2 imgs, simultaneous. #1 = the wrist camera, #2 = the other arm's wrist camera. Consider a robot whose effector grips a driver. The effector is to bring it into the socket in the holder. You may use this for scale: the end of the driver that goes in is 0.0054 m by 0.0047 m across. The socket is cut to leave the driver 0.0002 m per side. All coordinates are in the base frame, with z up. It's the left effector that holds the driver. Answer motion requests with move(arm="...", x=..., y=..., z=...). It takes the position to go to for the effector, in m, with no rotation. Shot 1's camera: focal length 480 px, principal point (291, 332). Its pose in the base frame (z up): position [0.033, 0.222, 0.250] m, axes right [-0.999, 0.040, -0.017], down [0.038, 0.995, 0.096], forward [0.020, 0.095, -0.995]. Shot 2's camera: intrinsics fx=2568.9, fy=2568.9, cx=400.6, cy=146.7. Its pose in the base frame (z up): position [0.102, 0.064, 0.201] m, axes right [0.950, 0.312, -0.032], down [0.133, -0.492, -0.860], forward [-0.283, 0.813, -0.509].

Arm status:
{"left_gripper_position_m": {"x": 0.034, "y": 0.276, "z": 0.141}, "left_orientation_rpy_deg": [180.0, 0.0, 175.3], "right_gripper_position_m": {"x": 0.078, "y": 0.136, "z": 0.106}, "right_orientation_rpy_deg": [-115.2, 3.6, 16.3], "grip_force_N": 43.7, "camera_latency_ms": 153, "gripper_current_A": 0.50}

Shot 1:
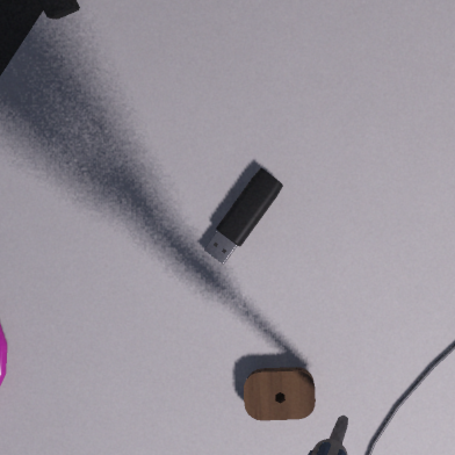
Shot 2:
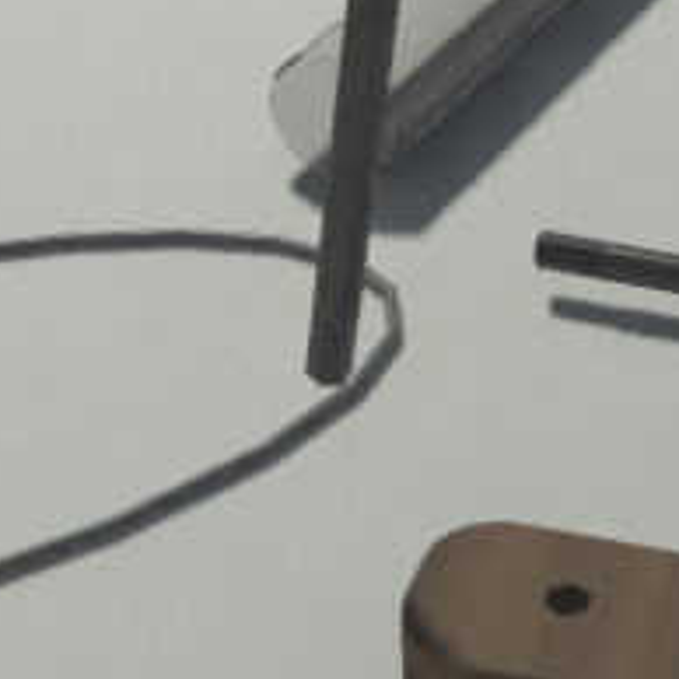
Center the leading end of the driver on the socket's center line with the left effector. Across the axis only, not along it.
move(arm="left", x=0.064, y=0.269, z=0.141)

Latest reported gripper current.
0.50 A
